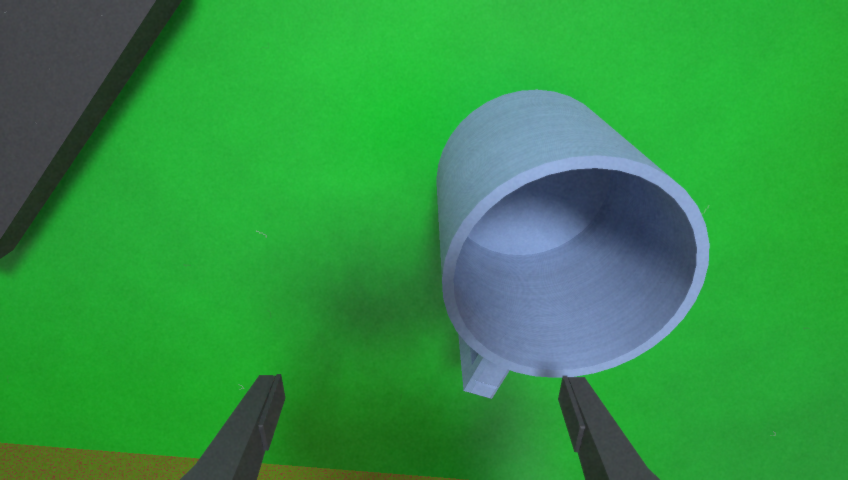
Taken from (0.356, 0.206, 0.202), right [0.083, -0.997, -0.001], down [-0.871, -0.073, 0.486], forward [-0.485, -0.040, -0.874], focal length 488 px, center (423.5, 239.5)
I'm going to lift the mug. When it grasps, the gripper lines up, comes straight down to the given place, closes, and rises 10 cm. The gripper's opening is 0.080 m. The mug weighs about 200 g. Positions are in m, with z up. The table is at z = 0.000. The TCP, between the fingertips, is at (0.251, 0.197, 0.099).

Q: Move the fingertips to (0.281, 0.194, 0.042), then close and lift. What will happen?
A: It's held firmly, and lifts cleanly.

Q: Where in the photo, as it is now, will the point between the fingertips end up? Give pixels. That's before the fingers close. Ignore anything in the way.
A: (439, 208)

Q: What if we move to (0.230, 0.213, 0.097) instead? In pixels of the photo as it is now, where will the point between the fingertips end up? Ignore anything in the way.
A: (366, 425)

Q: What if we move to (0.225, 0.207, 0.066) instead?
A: (391, 368)
